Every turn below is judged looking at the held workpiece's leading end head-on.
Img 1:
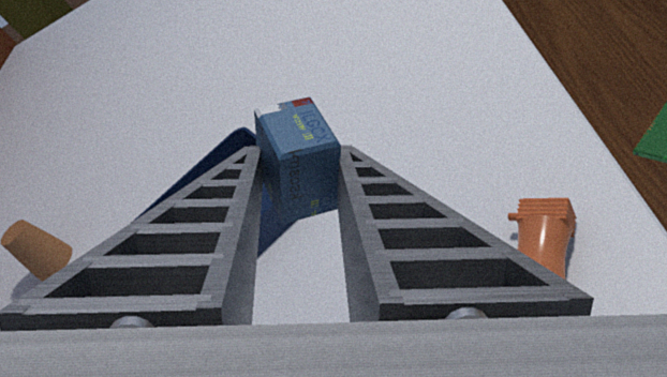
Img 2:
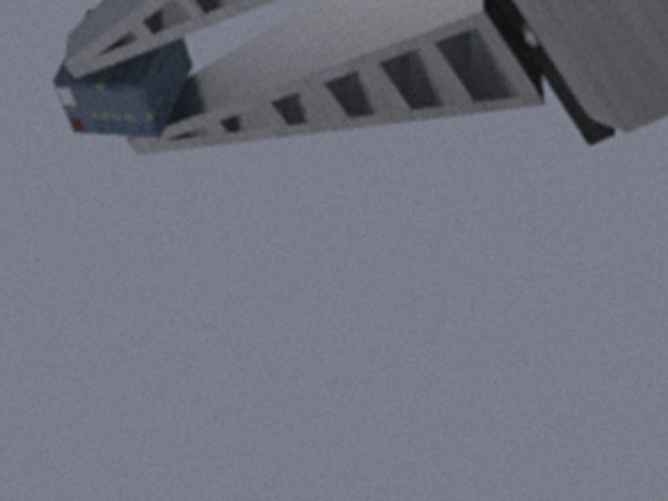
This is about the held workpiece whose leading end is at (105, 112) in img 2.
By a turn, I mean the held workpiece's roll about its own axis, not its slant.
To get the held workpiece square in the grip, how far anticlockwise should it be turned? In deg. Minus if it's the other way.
19
